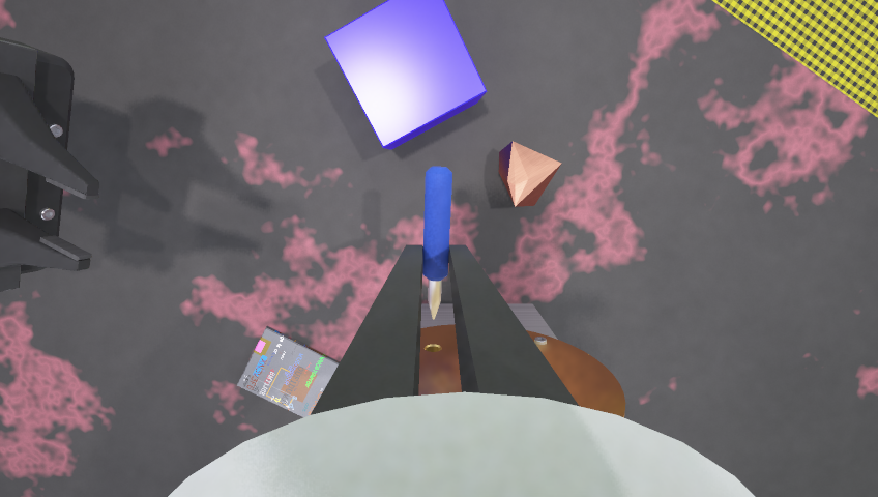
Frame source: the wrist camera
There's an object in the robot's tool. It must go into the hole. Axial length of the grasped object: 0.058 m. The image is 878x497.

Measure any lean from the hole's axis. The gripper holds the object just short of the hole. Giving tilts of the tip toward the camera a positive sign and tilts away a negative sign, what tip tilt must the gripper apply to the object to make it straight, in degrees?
+3°
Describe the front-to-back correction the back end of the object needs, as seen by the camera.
Leaning away from the camera
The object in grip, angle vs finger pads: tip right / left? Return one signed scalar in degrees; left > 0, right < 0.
+2
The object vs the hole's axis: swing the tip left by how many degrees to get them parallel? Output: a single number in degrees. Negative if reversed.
-2
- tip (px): (433, 318)
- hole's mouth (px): (433, 348)
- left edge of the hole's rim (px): (425, 347)
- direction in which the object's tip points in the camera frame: [-0.03, 0.97, 0.26]
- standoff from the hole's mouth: 12.8 mm
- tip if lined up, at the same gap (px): (433, 317)
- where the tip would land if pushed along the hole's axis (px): (433, 349)
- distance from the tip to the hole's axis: 1.7 mm
